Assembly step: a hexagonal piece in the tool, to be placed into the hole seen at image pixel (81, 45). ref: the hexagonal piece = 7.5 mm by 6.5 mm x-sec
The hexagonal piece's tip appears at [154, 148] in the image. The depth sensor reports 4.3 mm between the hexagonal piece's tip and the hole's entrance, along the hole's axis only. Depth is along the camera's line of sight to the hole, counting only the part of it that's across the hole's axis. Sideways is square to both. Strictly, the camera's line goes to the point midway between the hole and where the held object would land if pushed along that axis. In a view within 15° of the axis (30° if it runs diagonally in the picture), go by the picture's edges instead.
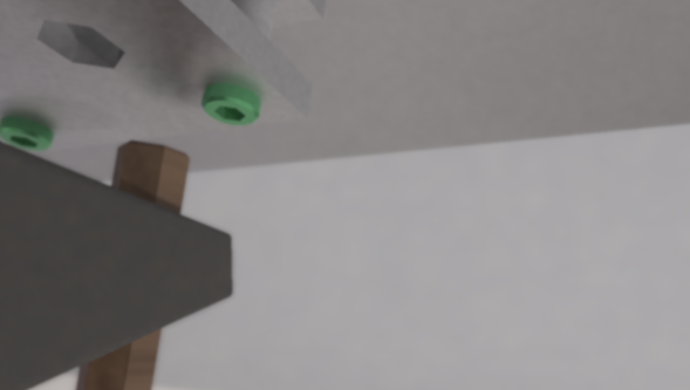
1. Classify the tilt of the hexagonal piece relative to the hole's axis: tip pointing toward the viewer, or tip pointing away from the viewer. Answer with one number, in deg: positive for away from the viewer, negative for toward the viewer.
-12
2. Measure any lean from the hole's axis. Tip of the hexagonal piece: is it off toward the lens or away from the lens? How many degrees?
Toward the lens, 12°
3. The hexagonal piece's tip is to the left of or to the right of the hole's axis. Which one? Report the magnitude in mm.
Right, 8.5 mm
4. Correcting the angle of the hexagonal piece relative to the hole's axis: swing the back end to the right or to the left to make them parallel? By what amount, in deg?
Left, 4°
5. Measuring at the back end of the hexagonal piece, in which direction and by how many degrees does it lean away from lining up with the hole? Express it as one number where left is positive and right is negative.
-4°
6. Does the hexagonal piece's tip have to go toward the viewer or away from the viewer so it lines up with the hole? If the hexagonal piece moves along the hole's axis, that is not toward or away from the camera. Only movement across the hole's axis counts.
Toward
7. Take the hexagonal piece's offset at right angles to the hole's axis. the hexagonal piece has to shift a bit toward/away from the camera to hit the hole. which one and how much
toward, 8.8 mm
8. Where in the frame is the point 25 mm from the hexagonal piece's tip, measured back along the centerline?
[114, 385]
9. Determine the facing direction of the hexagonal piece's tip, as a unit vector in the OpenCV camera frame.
[0.13, -0.99, 0.09]
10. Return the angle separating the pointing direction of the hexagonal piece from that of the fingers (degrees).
83°
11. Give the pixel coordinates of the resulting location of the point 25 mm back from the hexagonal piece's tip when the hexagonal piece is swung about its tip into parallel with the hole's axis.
[100, 387]
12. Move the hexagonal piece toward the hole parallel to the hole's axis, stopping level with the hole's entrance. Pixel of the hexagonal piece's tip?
[163, 112]
